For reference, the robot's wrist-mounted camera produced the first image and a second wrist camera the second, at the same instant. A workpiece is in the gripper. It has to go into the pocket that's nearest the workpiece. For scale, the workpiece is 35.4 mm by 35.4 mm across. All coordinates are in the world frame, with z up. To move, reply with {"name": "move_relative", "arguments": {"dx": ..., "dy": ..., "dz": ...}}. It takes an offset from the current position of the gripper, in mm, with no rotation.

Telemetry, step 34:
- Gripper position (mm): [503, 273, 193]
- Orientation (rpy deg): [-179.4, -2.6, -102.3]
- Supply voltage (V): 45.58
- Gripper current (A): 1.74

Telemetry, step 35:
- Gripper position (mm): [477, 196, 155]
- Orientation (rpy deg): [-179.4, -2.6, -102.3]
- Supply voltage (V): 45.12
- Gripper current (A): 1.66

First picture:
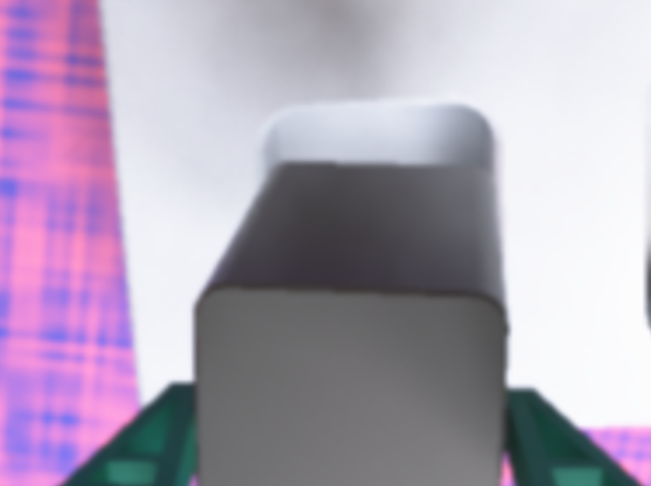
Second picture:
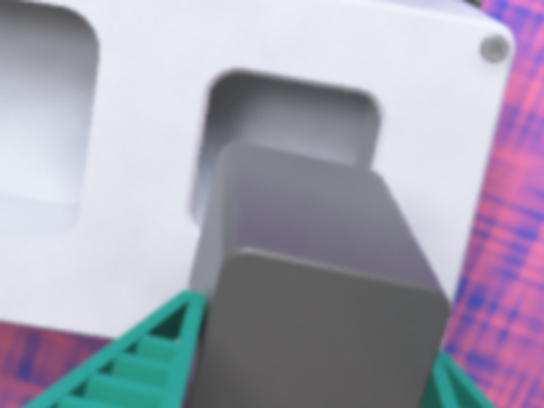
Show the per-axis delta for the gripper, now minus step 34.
[-26, -77, -38]

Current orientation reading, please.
[-179.4, -2.6, -102.3]

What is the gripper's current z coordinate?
155

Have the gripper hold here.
{"name": "move_relative", "arguments": {"dx": 0, "dy": 0, "dz": 0}}
